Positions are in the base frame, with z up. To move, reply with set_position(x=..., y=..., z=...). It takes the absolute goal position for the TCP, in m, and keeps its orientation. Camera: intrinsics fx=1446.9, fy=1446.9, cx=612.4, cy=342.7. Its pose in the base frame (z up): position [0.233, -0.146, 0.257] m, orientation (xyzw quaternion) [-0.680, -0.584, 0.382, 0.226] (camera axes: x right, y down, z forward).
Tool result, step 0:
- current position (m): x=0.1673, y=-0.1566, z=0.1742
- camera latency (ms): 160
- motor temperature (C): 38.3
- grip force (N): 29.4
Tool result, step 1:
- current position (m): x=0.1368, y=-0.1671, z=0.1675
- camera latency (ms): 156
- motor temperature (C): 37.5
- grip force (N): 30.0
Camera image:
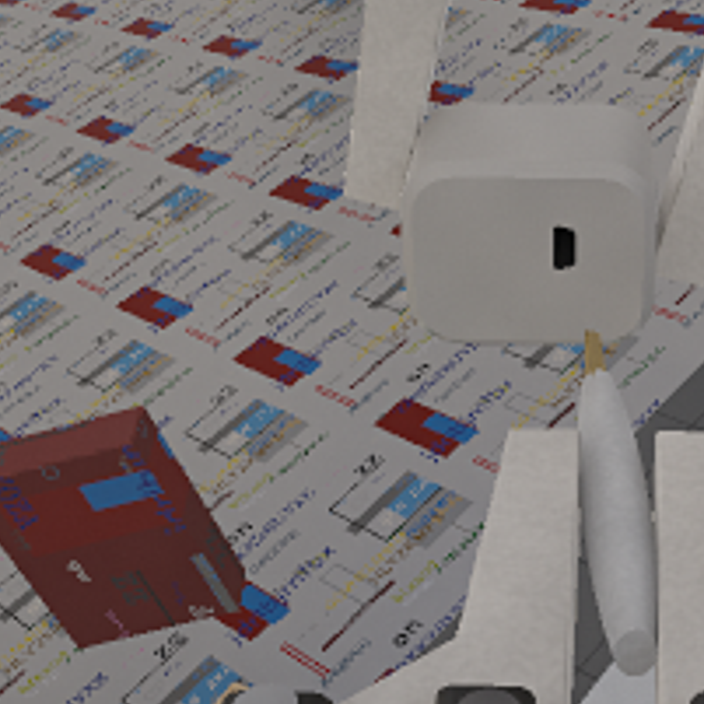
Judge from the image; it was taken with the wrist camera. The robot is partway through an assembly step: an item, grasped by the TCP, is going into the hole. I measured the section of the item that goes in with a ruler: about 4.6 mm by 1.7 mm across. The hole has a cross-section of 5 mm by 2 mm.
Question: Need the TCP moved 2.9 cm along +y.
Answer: set_position(x=0.1368, y=-0.1381, z=0.1675)
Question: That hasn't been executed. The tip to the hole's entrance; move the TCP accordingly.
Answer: set_position(x=0.1312, y=-0.1675, z=0.1772)
